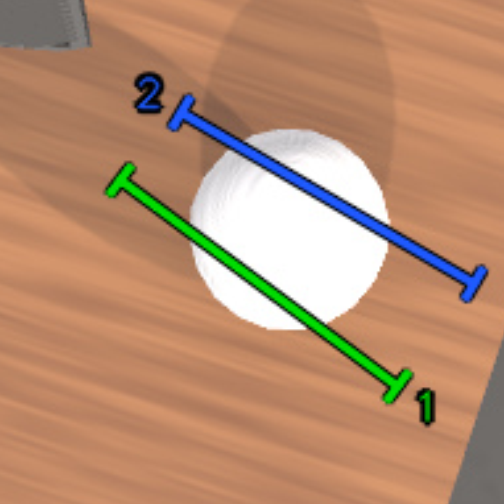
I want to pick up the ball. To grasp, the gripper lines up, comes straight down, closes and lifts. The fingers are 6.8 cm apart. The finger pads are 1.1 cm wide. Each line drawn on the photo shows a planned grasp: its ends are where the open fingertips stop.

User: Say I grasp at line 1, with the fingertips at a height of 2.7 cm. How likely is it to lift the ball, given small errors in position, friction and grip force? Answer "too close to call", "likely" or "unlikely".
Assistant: unlikely
